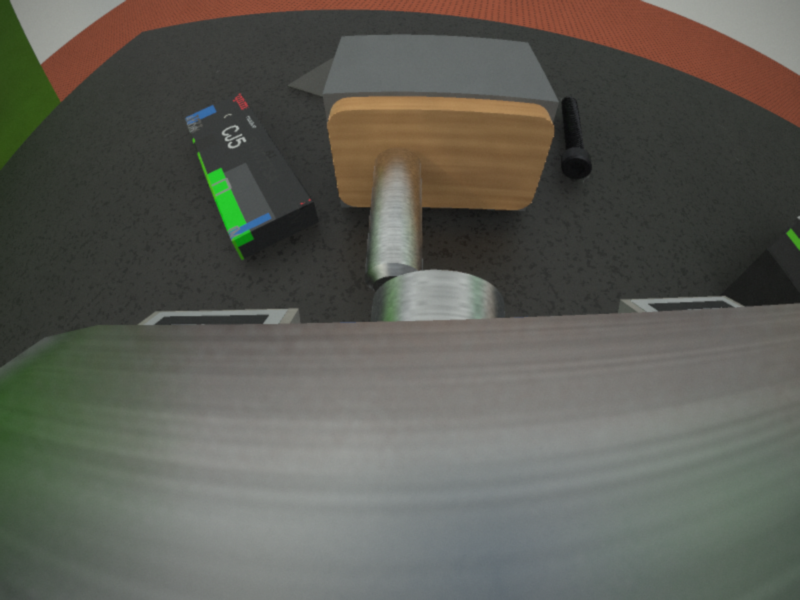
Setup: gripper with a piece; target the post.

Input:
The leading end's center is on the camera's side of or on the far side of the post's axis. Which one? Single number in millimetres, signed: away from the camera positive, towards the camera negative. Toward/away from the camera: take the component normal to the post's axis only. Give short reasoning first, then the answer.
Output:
Leading end at [438, 305], post at [393, 287]
Gap along the axis ≈ 9.2 mm
Pushed straight on, it lands at [437, 267]
Its miss has a component of 20.2 px towards the camera
Scale that way ≈ 2.55 px/mm
Offset = 20.2 / 2.55 = 7.9 mm
Final answer: -7.9
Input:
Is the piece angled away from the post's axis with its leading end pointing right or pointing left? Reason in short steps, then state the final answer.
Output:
Leading end at [438, 305]
10 mm back along its center line: [437, 353]
If it were straight, that would be at [439, 353]
The difference has a component of 2.7 px left
At about 5.43 px/mm, that's 2.7 / 5.43 = 0.5 mm
Its back end leans asin(0.5 / 10) = 3° that way, so its leading end points right
Final answer: Right
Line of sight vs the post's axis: 58°
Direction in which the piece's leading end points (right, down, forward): [0.07, -0.86, 0.50]
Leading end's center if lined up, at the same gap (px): [392, 324]
